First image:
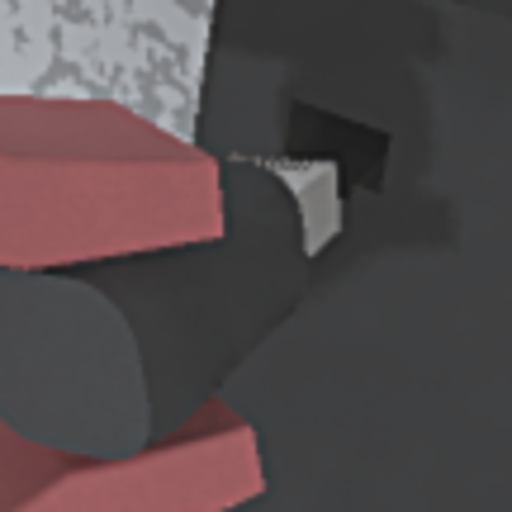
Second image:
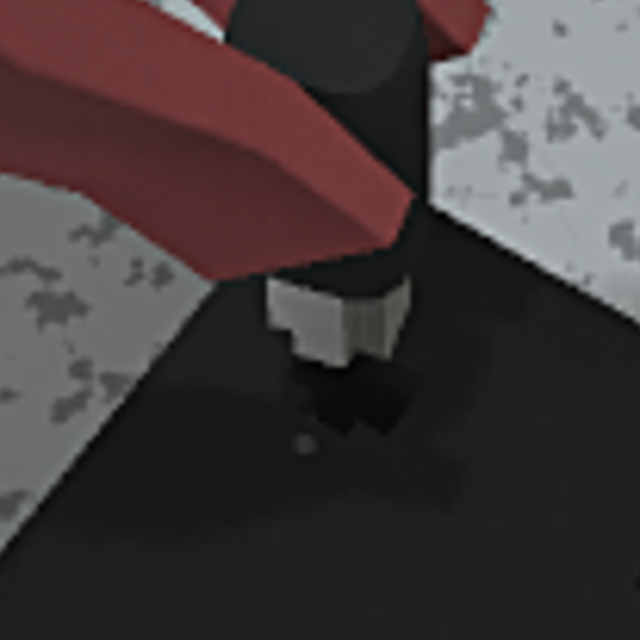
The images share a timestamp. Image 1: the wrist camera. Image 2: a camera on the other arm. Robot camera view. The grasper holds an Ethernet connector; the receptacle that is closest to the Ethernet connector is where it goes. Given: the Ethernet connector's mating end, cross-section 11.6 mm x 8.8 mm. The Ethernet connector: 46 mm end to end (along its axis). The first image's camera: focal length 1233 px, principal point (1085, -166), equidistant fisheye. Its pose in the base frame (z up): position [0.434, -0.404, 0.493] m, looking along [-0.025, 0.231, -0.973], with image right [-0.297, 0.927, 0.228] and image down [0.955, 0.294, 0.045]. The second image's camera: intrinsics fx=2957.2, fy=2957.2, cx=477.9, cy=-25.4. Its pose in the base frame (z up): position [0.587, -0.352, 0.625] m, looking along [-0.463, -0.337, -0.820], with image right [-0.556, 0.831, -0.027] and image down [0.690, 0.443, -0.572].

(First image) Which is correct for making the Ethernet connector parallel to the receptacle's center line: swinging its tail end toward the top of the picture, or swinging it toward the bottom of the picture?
Down
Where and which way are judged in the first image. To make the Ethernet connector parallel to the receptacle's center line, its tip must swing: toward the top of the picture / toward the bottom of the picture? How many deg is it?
Up, 3°
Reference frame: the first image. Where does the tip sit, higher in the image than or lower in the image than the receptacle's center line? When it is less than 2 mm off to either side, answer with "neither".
neither
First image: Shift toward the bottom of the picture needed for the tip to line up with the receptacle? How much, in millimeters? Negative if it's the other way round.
-0.6
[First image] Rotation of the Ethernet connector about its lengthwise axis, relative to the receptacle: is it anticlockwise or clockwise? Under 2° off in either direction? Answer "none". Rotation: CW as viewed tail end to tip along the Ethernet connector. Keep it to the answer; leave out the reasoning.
Anticlockwise
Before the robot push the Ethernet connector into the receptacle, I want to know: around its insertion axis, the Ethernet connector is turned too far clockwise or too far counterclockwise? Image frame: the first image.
Too far counterclockwise
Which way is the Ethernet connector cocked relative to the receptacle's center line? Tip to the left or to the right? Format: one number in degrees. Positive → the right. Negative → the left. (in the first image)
-1
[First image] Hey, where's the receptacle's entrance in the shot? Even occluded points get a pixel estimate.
(335, 146)
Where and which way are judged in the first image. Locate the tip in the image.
(286, 191)
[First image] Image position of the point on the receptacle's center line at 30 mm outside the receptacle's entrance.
(224, 241)
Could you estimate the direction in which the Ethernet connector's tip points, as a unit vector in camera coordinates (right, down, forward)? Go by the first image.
[-0.24, 0.01, 0.97]
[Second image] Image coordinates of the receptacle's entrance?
(356, 378)
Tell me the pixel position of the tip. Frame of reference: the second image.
(341, 314)
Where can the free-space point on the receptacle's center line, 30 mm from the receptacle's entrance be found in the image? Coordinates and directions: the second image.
(336, 223)
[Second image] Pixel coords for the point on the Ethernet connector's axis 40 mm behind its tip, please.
(324, 64)
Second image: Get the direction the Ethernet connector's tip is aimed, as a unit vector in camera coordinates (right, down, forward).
[0.00, 0.61, 0.79]
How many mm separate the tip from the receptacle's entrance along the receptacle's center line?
13.9 mm
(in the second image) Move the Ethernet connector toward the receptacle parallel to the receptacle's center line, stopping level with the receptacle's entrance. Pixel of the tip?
(350, 382)
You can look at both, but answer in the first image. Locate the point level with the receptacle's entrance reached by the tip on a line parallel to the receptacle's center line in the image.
(332, 151)
